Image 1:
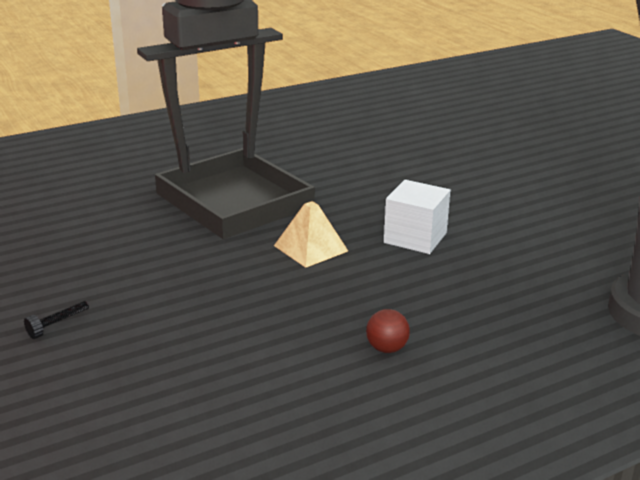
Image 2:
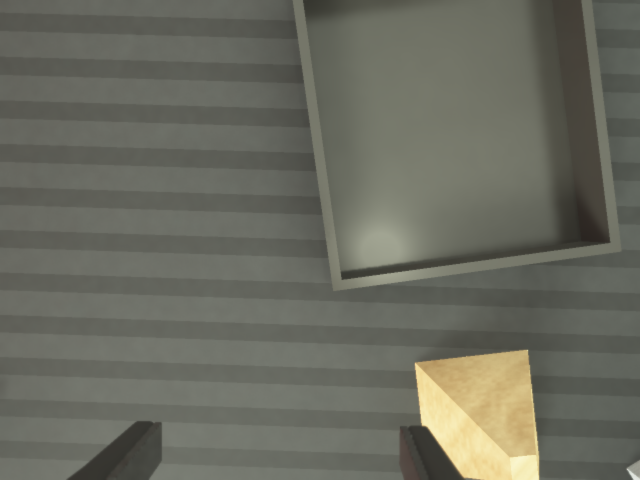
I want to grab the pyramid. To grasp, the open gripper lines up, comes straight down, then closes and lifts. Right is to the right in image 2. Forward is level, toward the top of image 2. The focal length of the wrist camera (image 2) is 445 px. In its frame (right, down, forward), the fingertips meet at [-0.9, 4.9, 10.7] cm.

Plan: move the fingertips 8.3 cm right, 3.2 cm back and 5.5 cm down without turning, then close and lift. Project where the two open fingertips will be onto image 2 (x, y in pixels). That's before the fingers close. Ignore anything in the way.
[445, 454] and [603, 457]

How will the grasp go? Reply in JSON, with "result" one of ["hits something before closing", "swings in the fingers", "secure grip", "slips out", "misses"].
{"result": "secure grip"}

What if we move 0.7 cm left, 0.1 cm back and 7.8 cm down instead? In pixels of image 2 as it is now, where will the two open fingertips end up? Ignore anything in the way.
[214, 351] and [351, 353]

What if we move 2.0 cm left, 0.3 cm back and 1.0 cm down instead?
[100, 431] and [315, 434]

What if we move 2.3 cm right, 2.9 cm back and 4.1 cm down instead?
[278, 467] and [448, 470]

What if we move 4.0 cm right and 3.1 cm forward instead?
[328, 312] and [568, 315]
